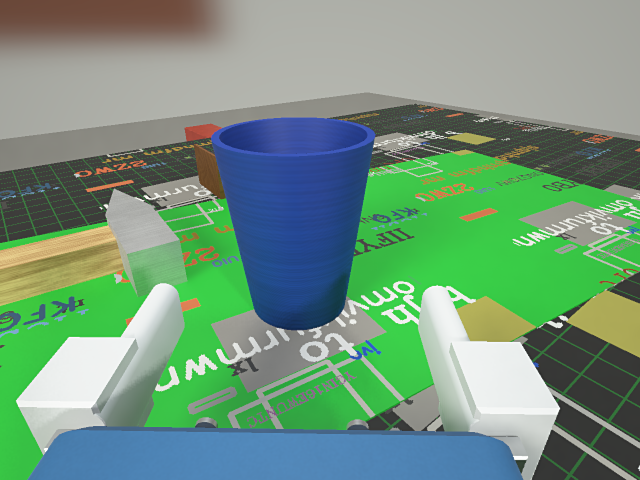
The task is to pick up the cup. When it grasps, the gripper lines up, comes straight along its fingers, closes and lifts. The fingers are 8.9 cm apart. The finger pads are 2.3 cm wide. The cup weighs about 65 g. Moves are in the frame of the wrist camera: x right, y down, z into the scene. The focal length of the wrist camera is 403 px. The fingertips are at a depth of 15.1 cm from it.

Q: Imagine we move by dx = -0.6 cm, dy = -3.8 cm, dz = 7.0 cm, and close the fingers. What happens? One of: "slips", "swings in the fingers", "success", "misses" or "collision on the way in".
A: success
